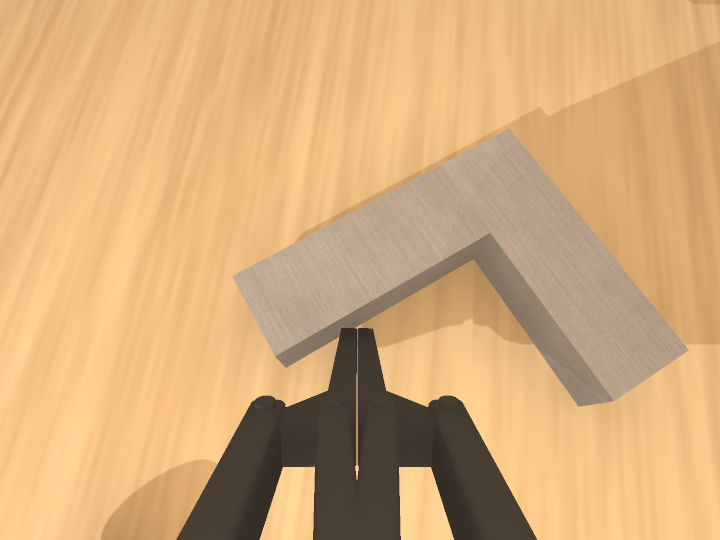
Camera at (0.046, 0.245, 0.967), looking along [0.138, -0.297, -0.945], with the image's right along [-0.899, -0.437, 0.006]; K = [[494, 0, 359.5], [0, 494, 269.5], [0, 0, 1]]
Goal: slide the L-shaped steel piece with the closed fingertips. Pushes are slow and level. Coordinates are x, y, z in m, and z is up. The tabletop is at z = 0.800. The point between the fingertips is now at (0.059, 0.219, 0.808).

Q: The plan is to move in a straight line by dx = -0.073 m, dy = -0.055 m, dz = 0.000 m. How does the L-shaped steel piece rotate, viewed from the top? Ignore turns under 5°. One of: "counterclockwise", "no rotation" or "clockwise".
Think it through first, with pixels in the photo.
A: The push goes from (357, 344) to (626, 291).
In the photo, it goes mostly right.
The center of mass is at (459, 265). Projected to the push's height, it's at (457, 269).
The push's line passes below the center of mass.
Pushing right, below the center of mass, turns it counterclockwise.
Answer: counterclockwise

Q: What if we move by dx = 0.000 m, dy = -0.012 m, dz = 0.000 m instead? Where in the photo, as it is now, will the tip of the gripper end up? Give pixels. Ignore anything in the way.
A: (372, 312)

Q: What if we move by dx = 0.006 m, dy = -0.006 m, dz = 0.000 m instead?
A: (349, 318)

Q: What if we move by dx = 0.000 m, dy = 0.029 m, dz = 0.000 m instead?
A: (315, 431)

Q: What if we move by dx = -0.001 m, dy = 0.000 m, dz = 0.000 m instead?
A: (359, 345)
